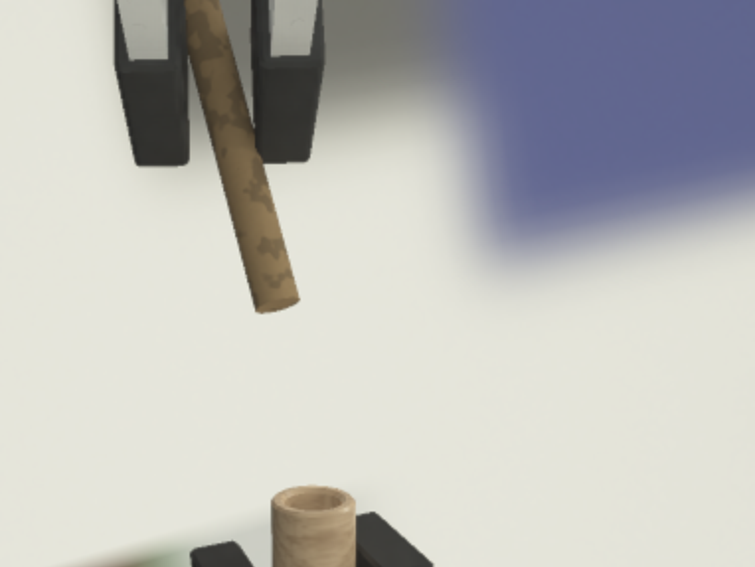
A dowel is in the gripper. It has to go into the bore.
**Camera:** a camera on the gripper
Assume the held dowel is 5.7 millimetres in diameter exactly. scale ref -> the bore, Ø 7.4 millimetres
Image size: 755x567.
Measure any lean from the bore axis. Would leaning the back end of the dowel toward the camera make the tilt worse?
No

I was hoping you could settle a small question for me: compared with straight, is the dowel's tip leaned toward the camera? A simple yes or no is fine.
Yes

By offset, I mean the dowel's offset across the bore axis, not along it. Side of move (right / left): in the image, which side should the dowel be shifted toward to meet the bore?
Right

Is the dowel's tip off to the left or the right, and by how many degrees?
The right, 14°

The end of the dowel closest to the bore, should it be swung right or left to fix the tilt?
It should be swung left.

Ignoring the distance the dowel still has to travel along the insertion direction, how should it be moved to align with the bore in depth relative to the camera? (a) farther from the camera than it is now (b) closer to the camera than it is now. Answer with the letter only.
a

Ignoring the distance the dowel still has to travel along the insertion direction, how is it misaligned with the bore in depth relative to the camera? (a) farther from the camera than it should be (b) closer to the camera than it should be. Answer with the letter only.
b
